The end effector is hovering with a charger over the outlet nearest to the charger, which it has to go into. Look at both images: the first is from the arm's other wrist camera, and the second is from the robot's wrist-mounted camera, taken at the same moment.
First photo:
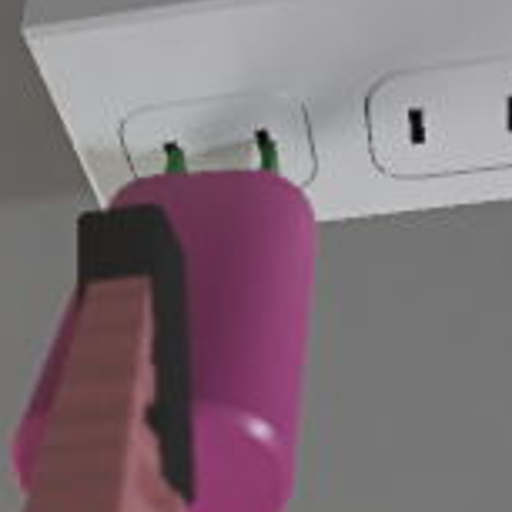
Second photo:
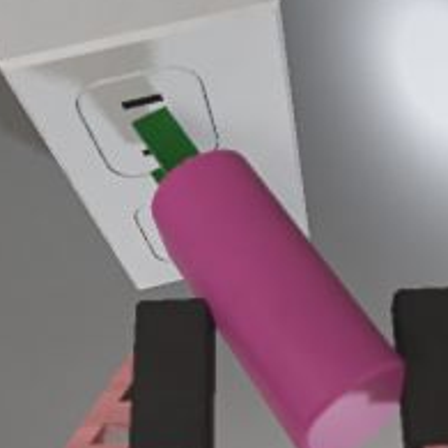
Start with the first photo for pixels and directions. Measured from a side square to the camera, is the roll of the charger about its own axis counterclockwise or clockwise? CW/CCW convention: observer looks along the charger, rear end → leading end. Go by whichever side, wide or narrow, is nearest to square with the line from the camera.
counterclockwise
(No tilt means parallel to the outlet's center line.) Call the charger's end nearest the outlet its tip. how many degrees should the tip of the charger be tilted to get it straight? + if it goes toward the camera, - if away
+18°
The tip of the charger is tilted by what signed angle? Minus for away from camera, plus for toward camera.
-18°
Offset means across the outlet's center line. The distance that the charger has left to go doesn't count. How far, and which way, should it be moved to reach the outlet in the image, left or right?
1.0 mm left
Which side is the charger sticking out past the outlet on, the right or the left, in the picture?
right
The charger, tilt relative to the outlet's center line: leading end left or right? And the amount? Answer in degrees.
right, 6 degrees
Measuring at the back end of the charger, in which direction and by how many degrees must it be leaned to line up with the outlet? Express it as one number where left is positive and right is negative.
-6°
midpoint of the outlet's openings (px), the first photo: (219, 153)
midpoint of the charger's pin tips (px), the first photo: (227, 164)
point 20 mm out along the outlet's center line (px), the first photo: (216, 267)
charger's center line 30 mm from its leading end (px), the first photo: (195, 290)
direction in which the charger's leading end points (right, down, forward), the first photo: [0.11, -0.61, 0.78]
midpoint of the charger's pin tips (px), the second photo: (157, 141)
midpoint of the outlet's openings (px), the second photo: (152, 126)
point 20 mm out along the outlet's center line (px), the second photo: (172, 223)
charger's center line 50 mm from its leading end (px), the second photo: (315, 362)
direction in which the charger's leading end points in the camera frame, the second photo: [-0.56, -0.73, 0.39]
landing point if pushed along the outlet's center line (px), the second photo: (155, 130)
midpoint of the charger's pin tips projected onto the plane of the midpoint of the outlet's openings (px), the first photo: (227, 151)
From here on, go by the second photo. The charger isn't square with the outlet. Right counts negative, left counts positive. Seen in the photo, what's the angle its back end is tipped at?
-18°
